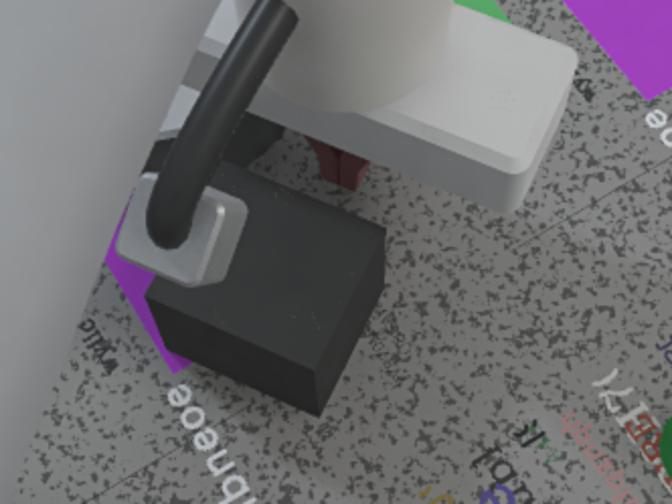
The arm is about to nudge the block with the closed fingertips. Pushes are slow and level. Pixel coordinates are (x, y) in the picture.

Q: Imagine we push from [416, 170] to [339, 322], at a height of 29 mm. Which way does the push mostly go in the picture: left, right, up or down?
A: down

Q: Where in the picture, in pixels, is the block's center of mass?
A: [271, 291]

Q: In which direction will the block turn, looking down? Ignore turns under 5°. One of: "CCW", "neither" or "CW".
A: CW
